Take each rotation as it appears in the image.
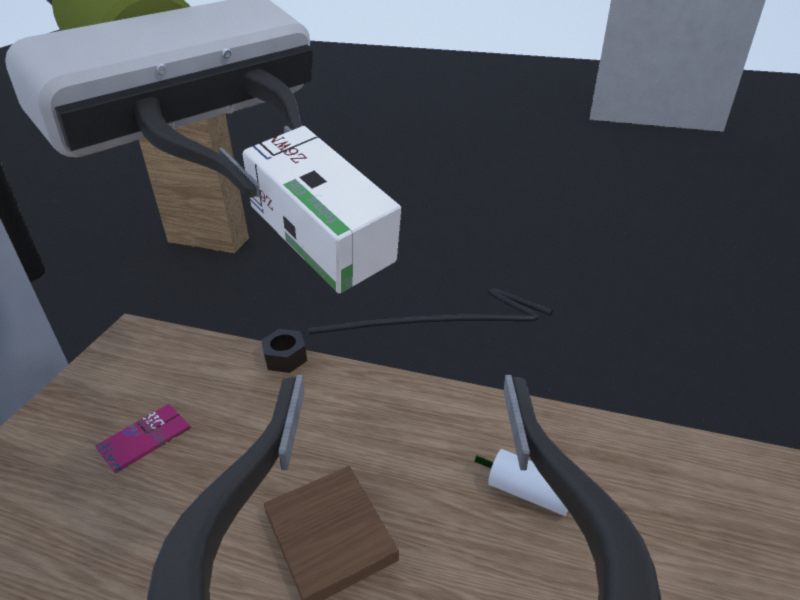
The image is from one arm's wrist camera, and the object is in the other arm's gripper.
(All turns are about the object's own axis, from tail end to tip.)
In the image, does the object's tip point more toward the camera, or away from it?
Toward
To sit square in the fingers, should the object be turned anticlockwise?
No
